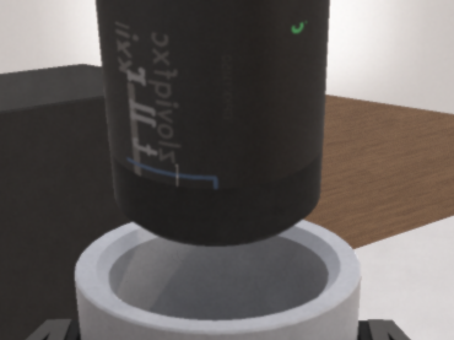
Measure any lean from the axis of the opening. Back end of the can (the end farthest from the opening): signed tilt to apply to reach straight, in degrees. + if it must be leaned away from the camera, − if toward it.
7°
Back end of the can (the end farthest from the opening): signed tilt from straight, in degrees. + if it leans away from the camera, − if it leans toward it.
-7°
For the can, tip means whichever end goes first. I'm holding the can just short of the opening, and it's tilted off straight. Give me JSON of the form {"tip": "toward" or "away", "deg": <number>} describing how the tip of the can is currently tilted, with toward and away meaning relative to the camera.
{"tip": "away", "deg": 7}
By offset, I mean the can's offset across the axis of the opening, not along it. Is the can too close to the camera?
No.
